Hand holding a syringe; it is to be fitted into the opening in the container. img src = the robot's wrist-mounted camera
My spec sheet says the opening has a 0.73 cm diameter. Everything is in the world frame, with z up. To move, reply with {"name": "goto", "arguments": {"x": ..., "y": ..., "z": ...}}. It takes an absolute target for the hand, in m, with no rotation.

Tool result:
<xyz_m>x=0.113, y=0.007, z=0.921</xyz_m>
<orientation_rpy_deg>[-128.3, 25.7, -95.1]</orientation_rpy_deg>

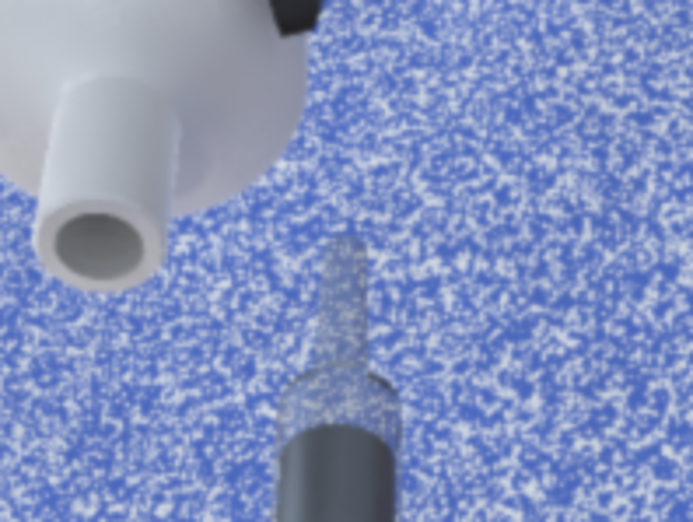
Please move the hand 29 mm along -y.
{"name": "goto", "arguments": {"x": 0.113, "y": -0.022, "z": 0.921}}

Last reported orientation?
[-128.3, 25.7, -95.1]
